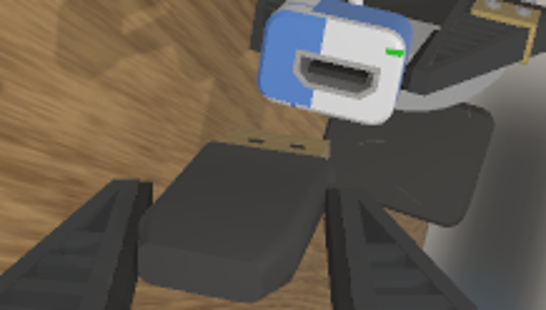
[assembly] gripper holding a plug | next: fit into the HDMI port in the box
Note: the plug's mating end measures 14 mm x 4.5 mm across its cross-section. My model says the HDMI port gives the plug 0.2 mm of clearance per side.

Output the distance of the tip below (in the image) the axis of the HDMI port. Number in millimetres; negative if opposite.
-2.2
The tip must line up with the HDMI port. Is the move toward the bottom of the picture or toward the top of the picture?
Down
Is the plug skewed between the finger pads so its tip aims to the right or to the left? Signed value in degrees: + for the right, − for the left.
15
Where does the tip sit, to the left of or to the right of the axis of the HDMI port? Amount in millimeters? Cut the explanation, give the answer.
Right, 0.2 mm
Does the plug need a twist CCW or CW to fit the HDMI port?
It needs a 6° twist CW.
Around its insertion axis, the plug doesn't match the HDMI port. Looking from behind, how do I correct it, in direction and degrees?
Clockwise by 6°
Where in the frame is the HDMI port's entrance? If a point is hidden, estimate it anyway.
(335, 76)
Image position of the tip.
(283, 147)
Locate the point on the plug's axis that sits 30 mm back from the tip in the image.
(222, 238)
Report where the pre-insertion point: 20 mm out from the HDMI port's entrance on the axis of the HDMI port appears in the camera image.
(313, 110)
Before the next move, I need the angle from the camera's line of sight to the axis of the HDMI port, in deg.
21°
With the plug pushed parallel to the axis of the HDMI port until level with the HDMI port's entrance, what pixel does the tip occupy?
(336, 65)
